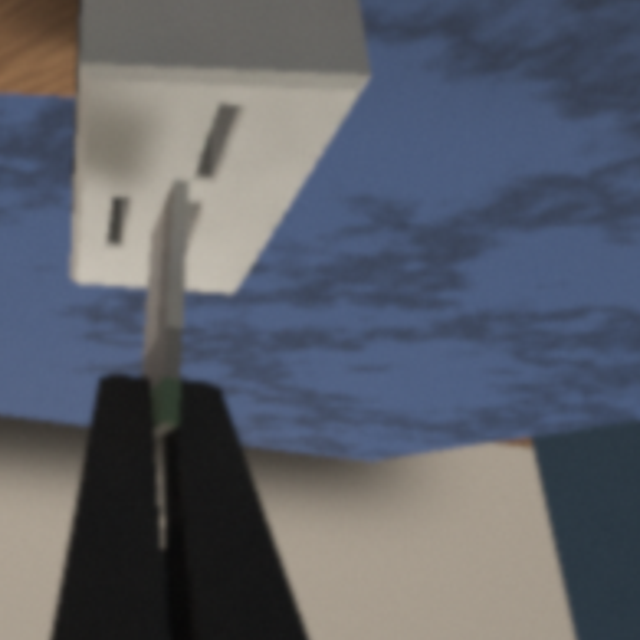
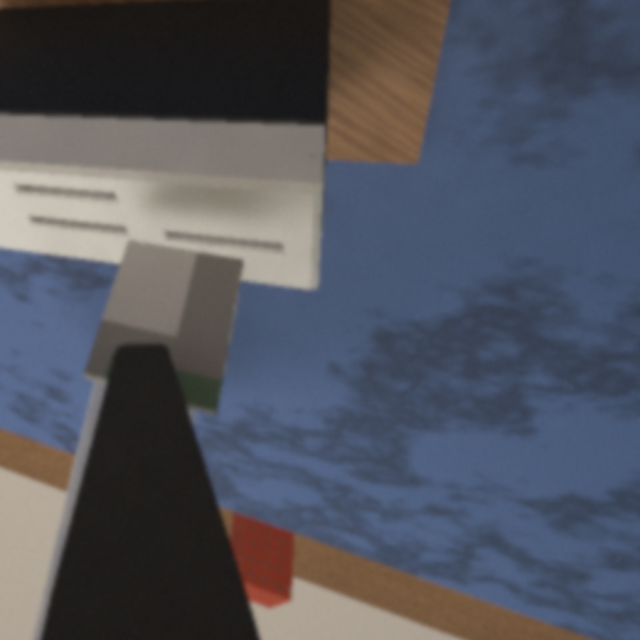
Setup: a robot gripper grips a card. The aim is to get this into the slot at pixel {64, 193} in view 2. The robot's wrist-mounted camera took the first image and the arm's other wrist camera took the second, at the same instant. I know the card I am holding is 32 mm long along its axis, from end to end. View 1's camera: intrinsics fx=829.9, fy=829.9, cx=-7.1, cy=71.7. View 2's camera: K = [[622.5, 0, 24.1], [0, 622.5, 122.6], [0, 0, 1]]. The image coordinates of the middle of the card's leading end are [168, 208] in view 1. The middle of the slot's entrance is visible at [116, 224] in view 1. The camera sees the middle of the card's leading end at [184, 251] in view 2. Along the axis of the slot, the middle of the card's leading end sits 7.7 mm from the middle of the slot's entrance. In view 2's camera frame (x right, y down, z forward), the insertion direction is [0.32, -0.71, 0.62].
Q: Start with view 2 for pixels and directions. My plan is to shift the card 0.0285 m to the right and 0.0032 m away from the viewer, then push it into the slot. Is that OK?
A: No. That move goes the wrong way. Swing the card's back end 3.2° to the right and 3.0° away from the viewer, pivoting on its leading end. Twist it 2.3° anticlockwise, as seen from its back end. Shift the card 0.0285 m to the left and 0.0032 m away from the viewer. Then push it straight in.
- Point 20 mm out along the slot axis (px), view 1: [115, 333]
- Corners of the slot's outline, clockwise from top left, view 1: [112, 198], [129, 199], [120, 247], [105, 246]
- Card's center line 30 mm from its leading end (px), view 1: [156, 418]
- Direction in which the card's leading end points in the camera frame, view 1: [0.15, -0.87, 0.47]
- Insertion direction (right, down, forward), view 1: [0.09, -0.86, 0.51]
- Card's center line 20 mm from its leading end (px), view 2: [162, 334]
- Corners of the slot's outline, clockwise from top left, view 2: [14, 185], [114, 194], [117, 202], [18, 192]
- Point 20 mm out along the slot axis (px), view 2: [37, 267]
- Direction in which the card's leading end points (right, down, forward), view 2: [0.37, -0.66, 0.65]
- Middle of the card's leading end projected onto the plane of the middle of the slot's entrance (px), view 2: [189, 221]
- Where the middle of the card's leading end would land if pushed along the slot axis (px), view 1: [167, 162]
